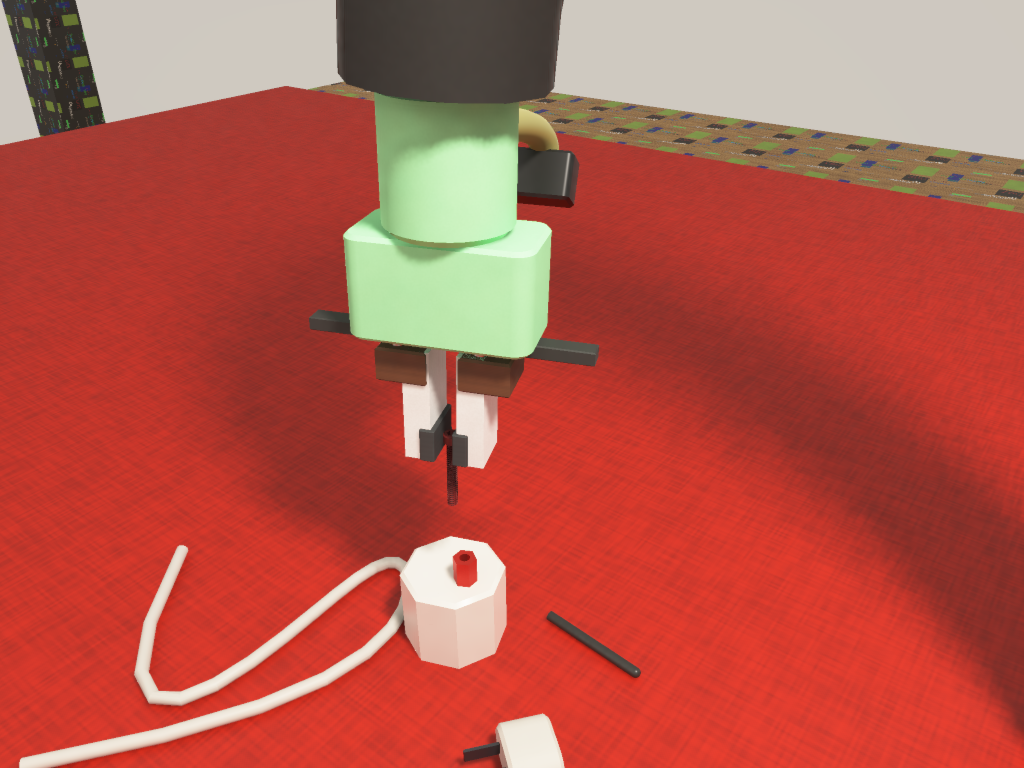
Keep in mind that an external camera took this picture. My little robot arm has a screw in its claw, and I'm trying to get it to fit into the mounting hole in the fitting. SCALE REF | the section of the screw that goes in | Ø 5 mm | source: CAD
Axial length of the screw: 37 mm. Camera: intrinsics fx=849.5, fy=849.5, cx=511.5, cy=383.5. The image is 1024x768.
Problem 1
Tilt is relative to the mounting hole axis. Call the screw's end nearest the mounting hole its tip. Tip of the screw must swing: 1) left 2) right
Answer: 2
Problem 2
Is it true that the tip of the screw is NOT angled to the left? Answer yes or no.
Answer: no
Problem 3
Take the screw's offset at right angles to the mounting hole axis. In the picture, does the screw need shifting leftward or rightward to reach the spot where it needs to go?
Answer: It needs shifting rightward.
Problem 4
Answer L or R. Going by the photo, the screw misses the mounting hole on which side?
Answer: L
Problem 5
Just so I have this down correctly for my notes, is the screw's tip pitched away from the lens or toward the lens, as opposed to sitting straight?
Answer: Toward
